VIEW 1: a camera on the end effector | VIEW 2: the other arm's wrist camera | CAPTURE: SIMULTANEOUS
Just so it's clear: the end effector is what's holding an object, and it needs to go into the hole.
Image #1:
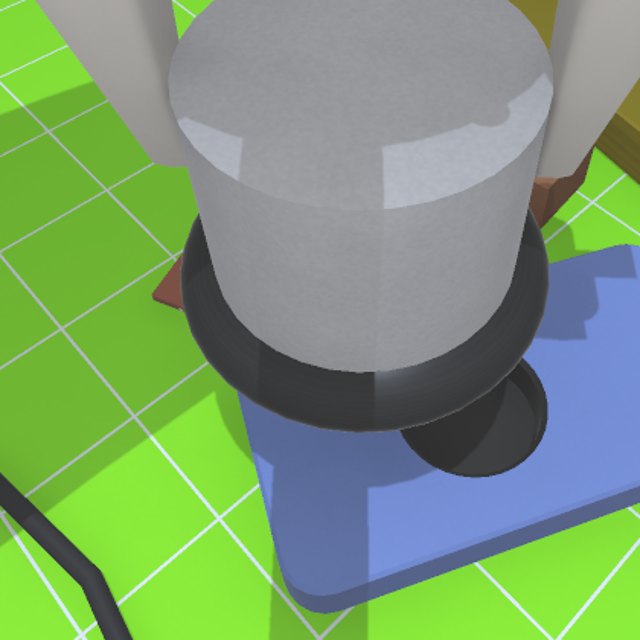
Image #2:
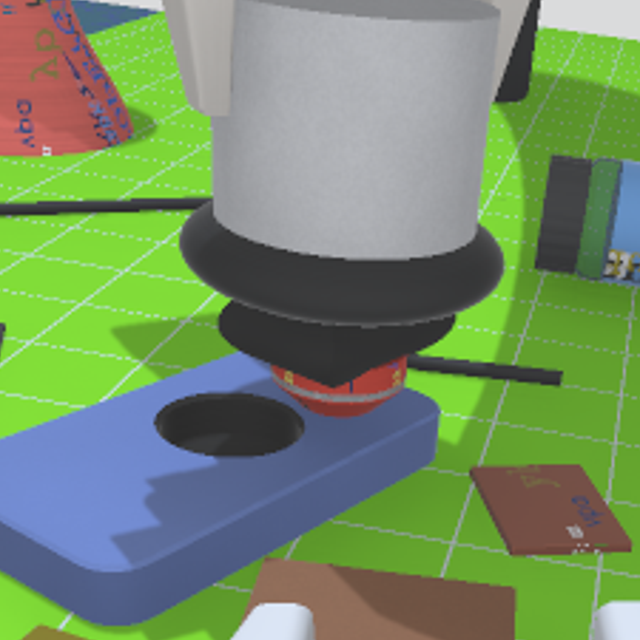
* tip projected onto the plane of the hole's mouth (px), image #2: [336, 421]
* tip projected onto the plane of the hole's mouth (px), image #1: [368, 365]
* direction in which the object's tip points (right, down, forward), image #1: [-0.03, 0.63, 0.77]
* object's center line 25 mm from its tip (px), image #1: [366, 275]
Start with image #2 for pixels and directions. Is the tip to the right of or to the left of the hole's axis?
right
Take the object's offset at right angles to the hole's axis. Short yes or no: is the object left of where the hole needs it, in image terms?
No
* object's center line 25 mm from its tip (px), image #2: [343, 272]
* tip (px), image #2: [337, 400]
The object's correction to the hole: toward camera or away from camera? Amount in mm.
Toward camera, 2.9 mm.
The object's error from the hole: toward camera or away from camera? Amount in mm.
Away from camera, 2.9 mm.
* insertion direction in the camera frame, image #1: [-0.03, 0.64, 0.77]
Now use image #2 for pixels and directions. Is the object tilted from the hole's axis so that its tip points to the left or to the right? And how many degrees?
0°
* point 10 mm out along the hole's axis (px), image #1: [475, 376]
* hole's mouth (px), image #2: [230, 423]
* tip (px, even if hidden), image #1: [368, 353]
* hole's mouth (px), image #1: [470, 402]
